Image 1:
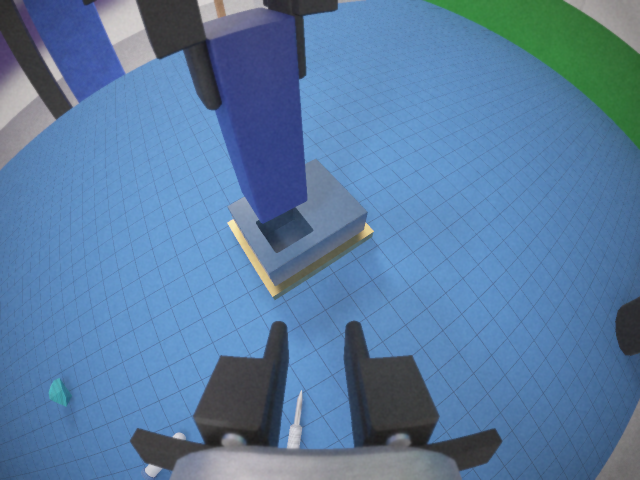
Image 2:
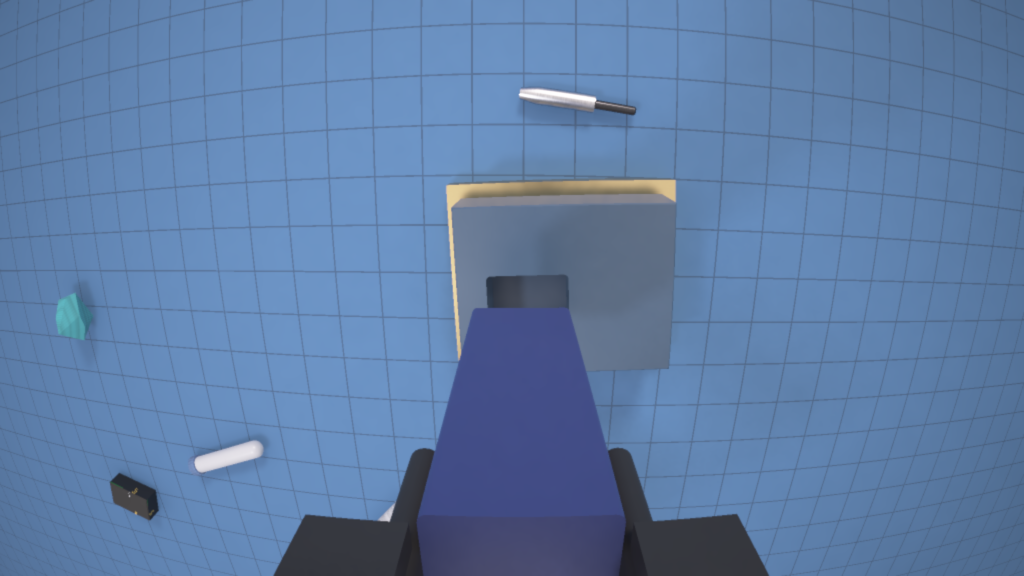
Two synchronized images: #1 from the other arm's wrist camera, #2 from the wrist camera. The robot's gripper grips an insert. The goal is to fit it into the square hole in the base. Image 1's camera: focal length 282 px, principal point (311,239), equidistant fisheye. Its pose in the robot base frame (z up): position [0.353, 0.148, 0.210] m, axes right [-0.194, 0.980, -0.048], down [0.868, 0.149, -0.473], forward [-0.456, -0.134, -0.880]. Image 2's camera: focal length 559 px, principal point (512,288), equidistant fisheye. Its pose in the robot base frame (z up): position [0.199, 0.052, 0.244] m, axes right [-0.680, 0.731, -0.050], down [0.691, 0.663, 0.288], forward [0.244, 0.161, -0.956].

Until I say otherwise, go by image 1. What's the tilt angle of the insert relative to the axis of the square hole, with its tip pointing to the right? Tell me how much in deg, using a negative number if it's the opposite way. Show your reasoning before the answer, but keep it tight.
Tip at (273,194)
50 mm back along its center line: (259,129)
If it were straight, that would be at (257,132)
The difference has a component of 2.7 px to the right
At about 2.09 px/mm, that's 2.7 / 2.09 = 1.3 mm
Its tail end leans asin(1.3 / 50) = 1° that way, so its tip points to the left
Answer: -1
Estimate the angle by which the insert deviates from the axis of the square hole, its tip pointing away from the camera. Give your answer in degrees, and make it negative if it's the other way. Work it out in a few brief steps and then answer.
Tip at (273,194)
50 mm back along its center line: (259,129)
If it were straight, that would be at (257,132)
The difference has a component of 2.4 px further from the camera
At about 1.25 px/mm, that's 2.4 / 1.25 = 1.9 mm
Its tail end leans asin(1.9 / 50) = 2° that way, so its tip points nearer to the camera
Answer: -2
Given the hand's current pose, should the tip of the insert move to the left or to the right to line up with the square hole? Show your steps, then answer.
Tip at (273,194), square hole at (283,226)
Gap along the axis ≈ 38.5 mm
Pushed straight in, it lands at (282,227)
Its miss has a component of 2.0 px to the left
Scale that way ≈ 1.38 px/mm
Offset = 2.0 / 1.38 = 1.4 mm
Answer: Right
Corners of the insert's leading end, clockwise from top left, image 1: (240,190), (283,169), (308,200), (262,224)
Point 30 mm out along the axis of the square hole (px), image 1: (277,202)
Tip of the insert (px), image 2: (521,353)
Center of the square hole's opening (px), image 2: (528,314)
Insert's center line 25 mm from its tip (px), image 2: (521,385)
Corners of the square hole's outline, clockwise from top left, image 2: (485,276), (568,274), (569,351), (489,352)
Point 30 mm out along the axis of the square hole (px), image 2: (526,343)
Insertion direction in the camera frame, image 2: [0.05, -0.29, 0.96]
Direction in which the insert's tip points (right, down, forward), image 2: [0.01, -0.26, 0.97]
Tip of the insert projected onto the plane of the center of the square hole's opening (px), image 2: (524,314)
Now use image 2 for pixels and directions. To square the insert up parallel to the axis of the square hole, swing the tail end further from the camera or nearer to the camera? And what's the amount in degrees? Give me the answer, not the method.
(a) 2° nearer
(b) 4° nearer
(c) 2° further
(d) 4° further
c
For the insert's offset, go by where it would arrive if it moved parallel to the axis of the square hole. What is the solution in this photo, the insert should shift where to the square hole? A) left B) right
B
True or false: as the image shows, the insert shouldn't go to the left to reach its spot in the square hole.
True
